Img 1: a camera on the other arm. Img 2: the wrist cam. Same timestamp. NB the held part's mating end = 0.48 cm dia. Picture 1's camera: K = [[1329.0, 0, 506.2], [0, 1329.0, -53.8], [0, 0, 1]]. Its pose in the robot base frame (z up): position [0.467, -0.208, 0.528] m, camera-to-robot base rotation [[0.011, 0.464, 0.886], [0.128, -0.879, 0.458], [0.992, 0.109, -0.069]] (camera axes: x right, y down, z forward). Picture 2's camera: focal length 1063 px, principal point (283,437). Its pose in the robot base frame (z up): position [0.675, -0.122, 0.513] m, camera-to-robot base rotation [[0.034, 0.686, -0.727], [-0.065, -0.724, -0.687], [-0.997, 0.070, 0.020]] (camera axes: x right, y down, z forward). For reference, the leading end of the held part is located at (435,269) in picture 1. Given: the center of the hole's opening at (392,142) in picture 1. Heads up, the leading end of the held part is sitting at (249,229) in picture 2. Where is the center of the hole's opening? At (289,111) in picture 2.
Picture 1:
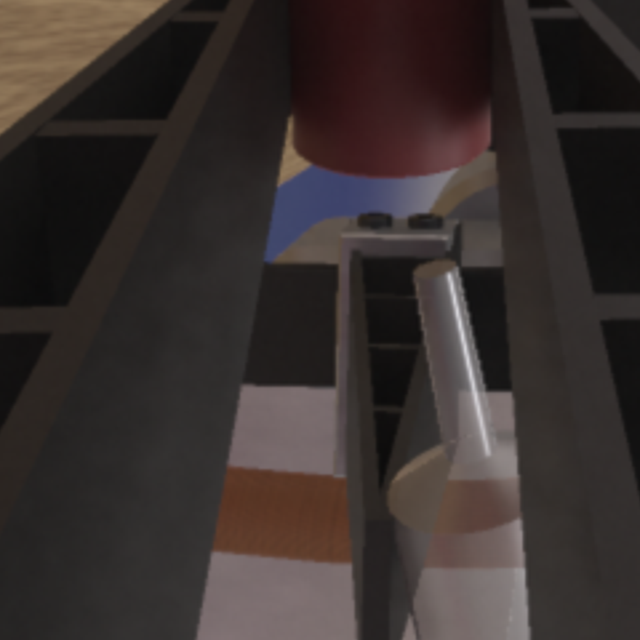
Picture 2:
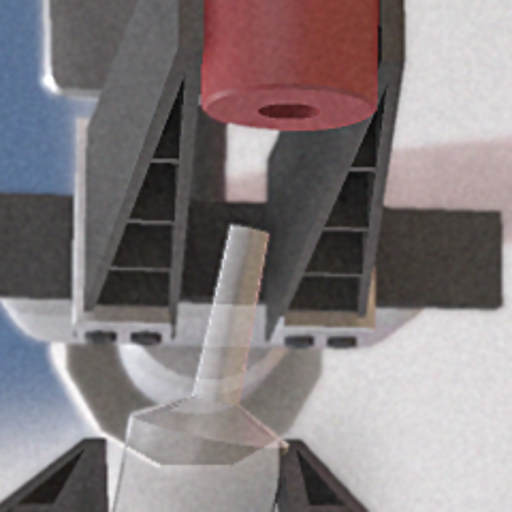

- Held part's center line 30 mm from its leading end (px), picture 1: (495,576)
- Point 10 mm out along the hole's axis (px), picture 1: (393,248)
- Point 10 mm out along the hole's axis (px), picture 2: (288,214)
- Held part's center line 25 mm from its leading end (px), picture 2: (201,473)
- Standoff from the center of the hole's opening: 11.4 mm
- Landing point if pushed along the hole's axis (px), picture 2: (250,113)
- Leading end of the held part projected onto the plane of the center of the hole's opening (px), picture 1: (434,146)
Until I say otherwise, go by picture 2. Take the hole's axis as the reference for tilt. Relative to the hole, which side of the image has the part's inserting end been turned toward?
Right
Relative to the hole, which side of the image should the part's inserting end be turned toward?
Left
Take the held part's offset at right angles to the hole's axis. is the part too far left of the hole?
yes
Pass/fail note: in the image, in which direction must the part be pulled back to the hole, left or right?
Right
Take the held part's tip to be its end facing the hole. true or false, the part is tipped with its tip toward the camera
true
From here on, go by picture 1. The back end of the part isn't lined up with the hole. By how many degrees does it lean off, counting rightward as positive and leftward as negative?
+10.5°
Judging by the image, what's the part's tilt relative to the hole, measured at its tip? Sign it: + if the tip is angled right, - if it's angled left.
-10.5°
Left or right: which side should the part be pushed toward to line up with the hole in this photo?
left
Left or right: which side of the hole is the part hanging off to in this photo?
right
